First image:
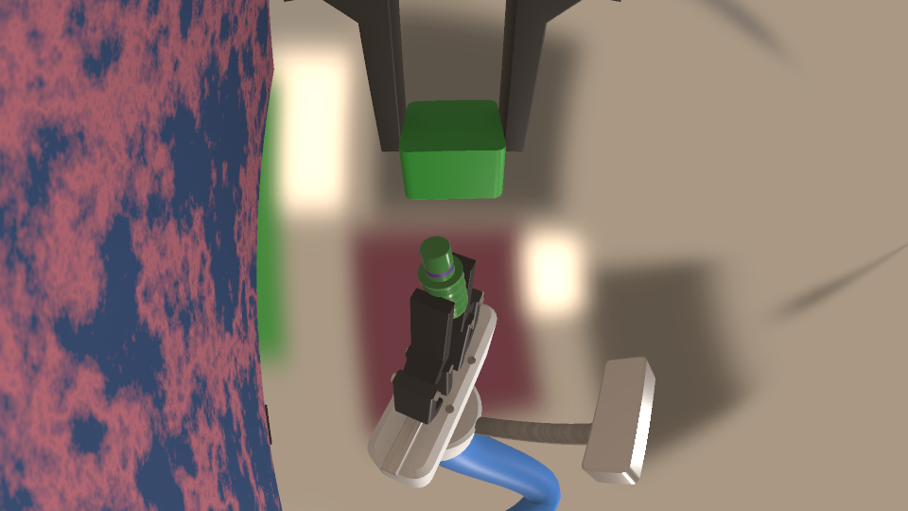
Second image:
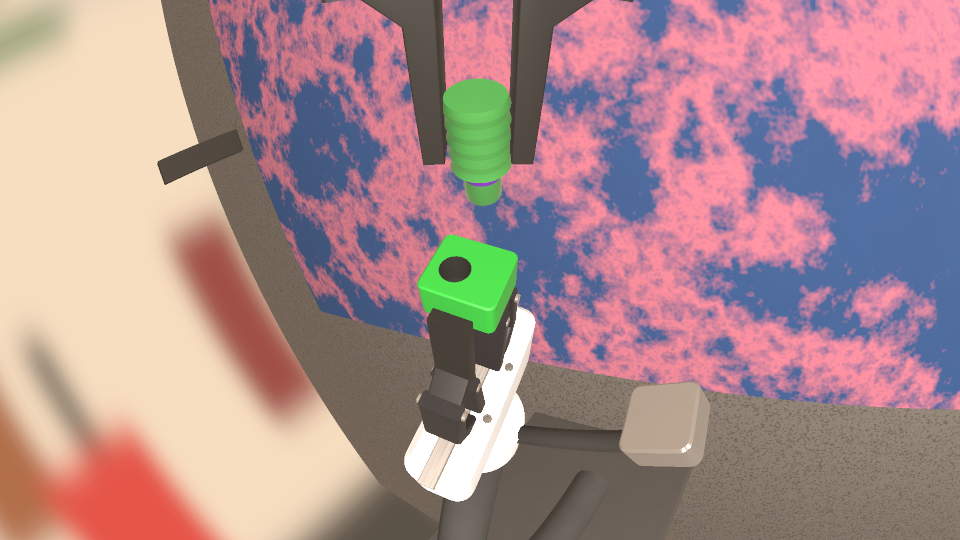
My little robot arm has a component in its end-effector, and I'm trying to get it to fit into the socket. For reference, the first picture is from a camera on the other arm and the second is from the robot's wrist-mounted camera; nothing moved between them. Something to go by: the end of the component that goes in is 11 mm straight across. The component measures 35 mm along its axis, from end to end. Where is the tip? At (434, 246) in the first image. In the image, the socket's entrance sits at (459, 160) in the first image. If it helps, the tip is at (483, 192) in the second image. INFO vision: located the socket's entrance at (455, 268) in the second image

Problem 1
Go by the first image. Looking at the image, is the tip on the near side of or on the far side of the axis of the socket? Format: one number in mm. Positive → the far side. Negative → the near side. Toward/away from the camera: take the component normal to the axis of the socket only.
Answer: -7.5
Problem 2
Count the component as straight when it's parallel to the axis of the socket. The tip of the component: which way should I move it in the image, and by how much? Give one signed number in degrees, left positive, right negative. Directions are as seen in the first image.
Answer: -6°
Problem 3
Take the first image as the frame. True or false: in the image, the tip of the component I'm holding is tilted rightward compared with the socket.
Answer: False
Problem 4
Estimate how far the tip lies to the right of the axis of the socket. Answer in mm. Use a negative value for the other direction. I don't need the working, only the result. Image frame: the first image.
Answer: -9.4
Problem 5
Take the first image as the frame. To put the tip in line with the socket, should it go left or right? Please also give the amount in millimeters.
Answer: Right, 9.4 mm
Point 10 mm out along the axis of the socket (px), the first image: (459, 186)
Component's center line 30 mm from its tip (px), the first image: (446, 296)
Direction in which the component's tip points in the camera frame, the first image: [-0.13, -0.67, -0.73]
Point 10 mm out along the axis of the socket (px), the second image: (452, 250)
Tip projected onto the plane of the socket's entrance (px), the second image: (485, 256)
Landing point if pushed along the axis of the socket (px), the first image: (428, 176)
